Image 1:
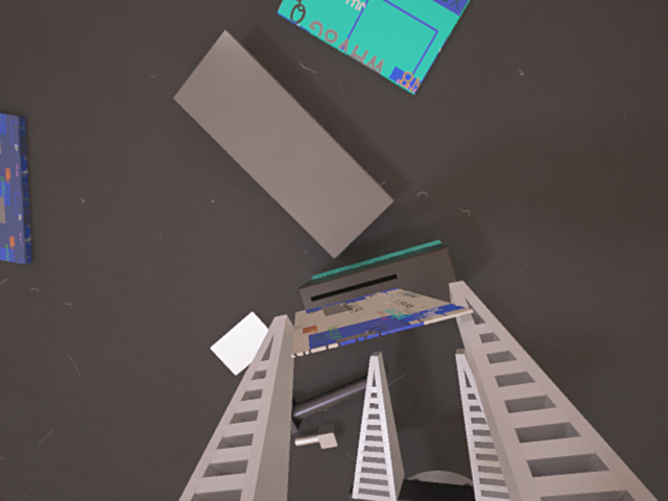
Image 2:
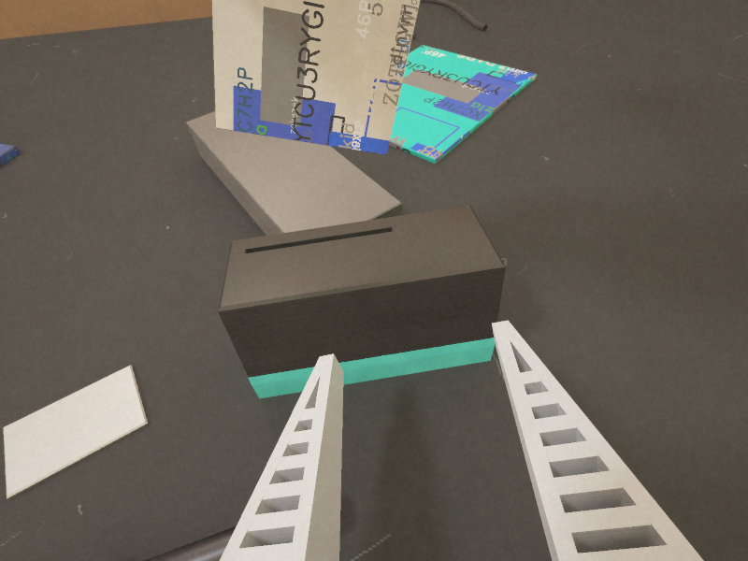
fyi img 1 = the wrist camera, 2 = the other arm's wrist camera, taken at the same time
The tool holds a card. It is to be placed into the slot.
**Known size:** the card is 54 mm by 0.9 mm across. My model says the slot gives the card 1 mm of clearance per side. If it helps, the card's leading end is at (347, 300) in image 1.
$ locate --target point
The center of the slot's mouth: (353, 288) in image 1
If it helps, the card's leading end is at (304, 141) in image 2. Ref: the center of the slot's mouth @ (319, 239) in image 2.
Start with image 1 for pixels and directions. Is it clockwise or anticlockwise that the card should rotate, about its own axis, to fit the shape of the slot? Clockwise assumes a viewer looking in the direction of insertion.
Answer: Anticlockwise
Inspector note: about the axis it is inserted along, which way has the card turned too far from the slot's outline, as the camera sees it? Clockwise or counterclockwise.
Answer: clockwise
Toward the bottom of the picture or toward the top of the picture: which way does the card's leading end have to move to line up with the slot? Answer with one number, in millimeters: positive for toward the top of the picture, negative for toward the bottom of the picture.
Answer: -0.2
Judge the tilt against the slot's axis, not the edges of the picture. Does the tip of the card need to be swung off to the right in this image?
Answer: Yes.
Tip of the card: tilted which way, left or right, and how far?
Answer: 15° to the left
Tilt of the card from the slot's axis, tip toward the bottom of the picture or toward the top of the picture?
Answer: Down
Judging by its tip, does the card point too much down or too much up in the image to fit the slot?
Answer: down
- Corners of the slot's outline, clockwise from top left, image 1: (310, 297), (396, 273), (397, 278), (311, 301)
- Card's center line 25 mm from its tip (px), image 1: (354, 306)
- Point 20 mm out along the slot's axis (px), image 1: (348, 294)
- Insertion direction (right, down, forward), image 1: [0.17, -0.07, 0.98]
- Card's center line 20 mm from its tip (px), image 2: (310, 75)
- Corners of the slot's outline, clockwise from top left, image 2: (246, 248), (391, 226), (392, 230), (245, 253)
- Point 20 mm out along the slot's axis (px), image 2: (309, 193)
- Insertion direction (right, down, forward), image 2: [0.09, 0.74, 0.66]
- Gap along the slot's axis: 39.0 mm
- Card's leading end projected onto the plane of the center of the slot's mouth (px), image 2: (324, 239)
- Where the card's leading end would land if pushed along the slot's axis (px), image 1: (355, 287)
